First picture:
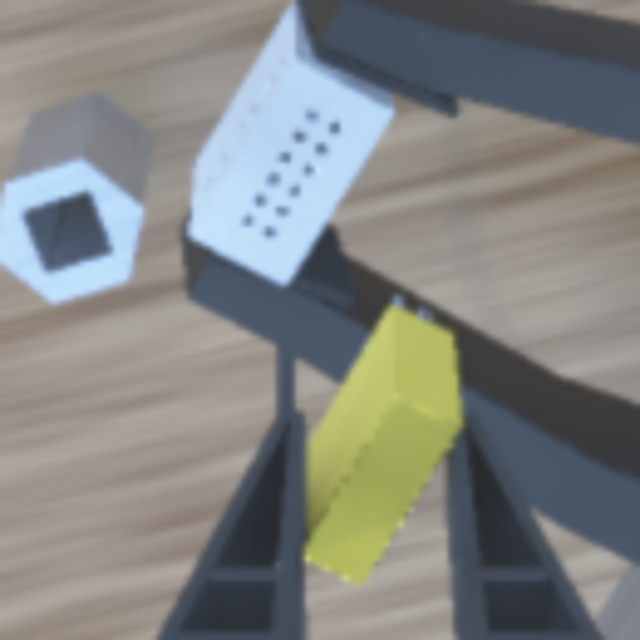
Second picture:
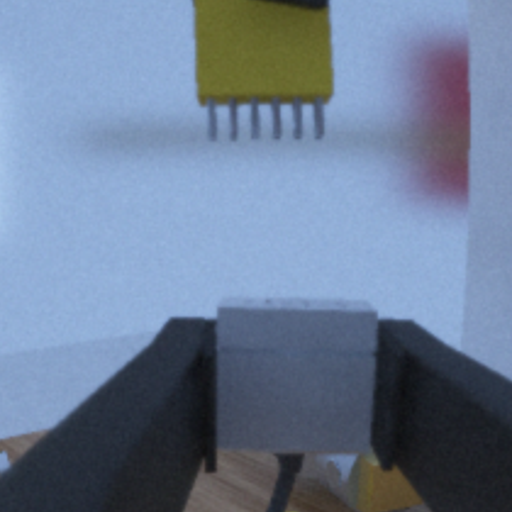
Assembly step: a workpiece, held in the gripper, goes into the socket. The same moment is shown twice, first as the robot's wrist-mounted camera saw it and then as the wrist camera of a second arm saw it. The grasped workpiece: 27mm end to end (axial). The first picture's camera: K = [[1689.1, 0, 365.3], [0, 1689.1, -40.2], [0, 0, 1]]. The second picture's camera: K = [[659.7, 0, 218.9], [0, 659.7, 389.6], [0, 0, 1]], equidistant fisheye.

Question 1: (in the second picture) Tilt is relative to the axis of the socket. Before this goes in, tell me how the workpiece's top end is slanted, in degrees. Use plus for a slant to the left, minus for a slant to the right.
+2°
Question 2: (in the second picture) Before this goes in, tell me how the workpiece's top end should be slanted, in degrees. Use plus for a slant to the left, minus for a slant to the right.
-2°
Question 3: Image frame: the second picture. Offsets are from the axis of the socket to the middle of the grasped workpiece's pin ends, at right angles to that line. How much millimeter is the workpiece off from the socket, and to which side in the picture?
6 mm to the left
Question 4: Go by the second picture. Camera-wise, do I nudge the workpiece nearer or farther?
farther
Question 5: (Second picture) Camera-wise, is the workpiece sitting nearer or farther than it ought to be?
nearer
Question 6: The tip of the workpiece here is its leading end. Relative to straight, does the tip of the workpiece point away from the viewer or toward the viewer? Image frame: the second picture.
toward
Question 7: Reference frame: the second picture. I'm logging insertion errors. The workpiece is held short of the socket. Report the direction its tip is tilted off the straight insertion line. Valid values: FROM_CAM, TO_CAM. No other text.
TO_CAM
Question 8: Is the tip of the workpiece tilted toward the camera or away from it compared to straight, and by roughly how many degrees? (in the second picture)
Toward the camera, 3°
